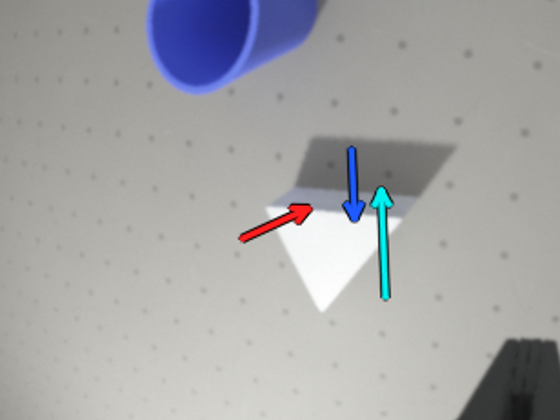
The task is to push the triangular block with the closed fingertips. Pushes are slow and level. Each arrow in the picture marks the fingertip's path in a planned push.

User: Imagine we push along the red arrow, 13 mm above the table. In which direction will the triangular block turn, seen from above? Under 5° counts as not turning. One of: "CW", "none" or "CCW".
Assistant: CW
